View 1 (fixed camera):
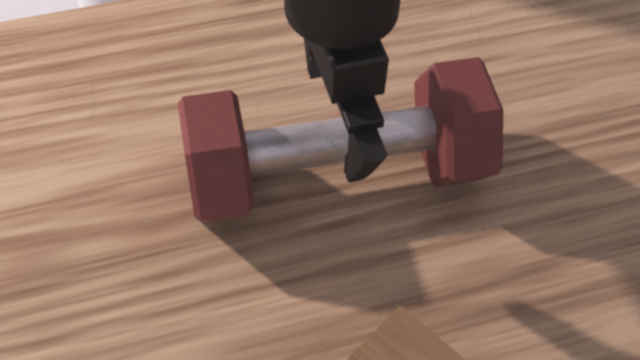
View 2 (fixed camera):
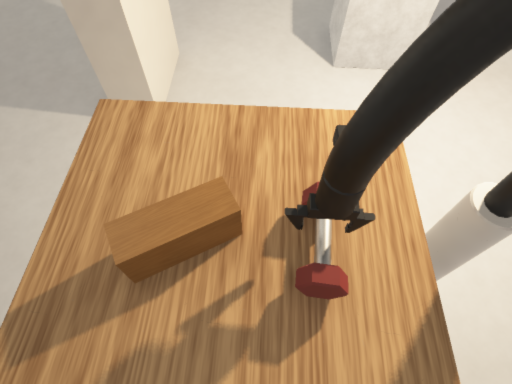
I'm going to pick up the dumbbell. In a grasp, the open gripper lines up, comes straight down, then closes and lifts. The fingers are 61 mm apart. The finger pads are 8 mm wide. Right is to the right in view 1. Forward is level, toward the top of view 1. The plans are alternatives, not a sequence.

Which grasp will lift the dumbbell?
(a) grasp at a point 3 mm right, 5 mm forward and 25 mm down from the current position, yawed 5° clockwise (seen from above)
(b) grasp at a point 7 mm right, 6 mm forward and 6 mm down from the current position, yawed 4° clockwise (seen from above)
(a)

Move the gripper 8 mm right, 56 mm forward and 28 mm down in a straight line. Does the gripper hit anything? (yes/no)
yes

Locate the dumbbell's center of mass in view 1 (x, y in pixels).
(338, 140)

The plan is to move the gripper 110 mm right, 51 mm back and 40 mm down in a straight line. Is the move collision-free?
No.
